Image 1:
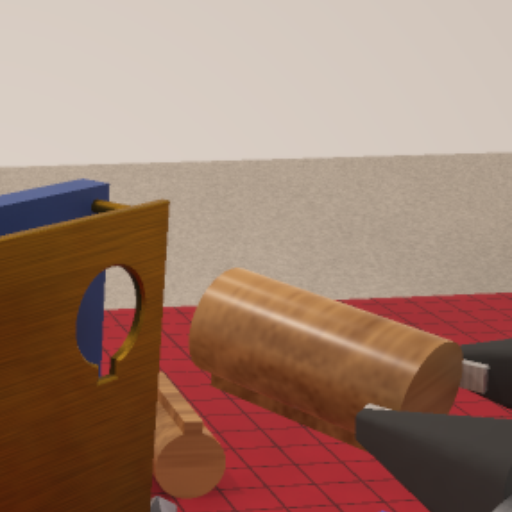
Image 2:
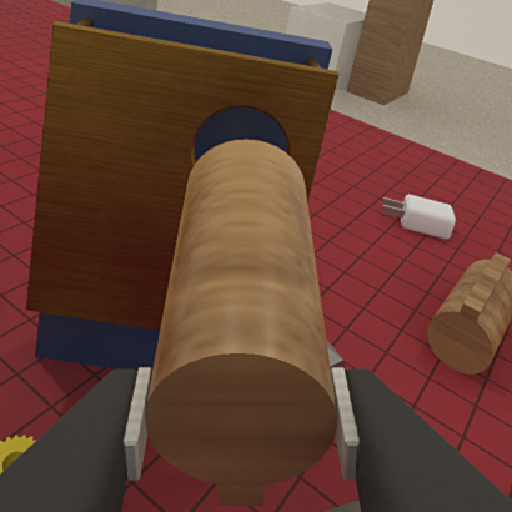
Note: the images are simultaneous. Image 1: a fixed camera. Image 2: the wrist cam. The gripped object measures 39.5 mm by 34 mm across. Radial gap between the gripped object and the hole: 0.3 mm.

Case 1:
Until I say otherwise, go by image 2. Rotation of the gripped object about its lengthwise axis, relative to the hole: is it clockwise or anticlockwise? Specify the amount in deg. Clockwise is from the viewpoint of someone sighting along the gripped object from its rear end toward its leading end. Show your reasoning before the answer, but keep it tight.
Across its leading end, its midline runs from [187, 190] to [304, 191]
Matched to the hole, that would run from [188, 181] to [303, 200]
So it's rolled about 10° anticlockwise
Final answer: anticlockwise, 10°

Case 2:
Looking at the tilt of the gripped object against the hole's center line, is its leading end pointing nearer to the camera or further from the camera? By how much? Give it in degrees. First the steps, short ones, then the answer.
Leading end at [246, 191]
50 mm back along its center line: [242, 328]
If it were straight, that would be at [248, 309]
The difference has a component of 20.6 px further from the camera
At about 4.01 px/mm, that's 20.6 / 4.01 = 5.1 mm
Its rear end leans asin(5.1 / 50) = 6° that way, so its leading end points nearer to the camera
Final answer: nearer, 6°

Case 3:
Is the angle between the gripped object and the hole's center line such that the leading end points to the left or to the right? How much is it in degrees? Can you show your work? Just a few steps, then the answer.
Leading end at [246, 191]
50 mm back along its center line: [242, 328]
If it were straight, that would be at [248, 309]
The difference has a component of 5.2 px to the left
At about 4.8 px/mm, that's 5.2 / 4.8 = 1.1 mm
Its rear end leans asin(1.1 / 50) = 1° that way, so its leading end points to the right
Final answer: right, 1°

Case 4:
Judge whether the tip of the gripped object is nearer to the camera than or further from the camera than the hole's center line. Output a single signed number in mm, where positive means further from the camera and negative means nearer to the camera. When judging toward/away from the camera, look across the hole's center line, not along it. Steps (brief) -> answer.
Image 2: leading end at [246, 191], hole at [240, 152]
Image 1: leading end at [222, 319], hole at [111, 316]
Let g be the gap along the axis, d the offset away from image 2's camera, and s the offset to the right in image 2
s ≈ 1.7 mm
In image 2 it looks 11.0 mm out along the axis: 0.42 g + 0.91 d - 0.01 s = 11.0
In image 1 it looks 33.7 mm out along the axis: 0.8 g + 0.32 d + 0.51 s = 33.7
Solving: g = 44.4 mm, d = -8.4 mm
Final answer: -8.4
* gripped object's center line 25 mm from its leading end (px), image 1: [290, 345]
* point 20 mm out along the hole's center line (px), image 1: [158, 329]
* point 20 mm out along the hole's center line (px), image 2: [240, 178]
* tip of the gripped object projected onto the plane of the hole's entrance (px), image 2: [245, 130]
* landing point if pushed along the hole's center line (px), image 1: [112, 291]
